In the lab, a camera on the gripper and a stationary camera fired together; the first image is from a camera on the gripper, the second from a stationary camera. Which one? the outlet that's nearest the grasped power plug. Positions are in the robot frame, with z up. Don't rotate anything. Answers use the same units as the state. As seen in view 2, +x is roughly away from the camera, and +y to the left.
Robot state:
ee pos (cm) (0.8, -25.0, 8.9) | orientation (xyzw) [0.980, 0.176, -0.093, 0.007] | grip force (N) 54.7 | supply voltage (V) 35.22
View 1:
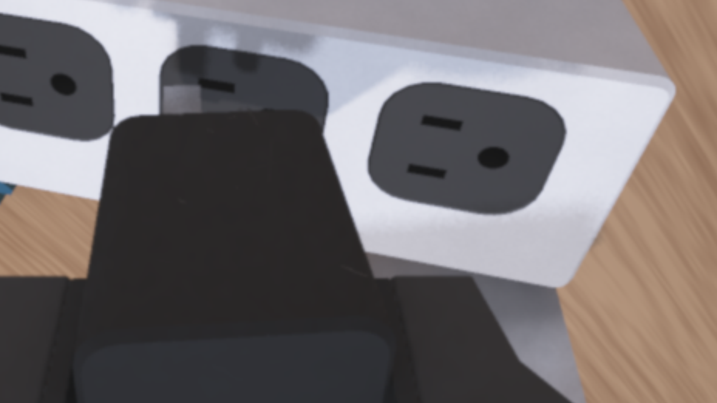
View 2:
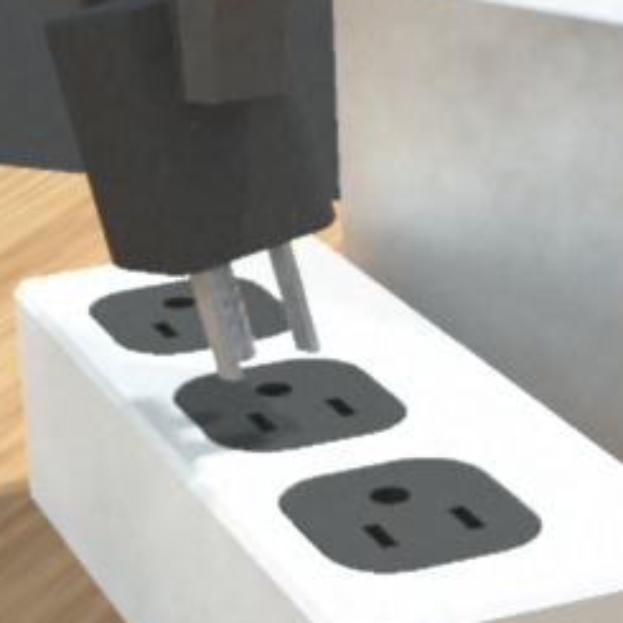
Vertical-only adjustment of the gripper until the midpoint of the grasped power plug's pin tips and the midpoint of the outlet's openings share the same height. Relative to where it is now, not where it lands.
(0.0, 0.0, -0.9)

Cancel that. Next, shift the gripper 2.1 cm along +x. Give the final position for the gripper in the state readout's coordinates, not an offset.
(2.9, -25.0, 8.9)
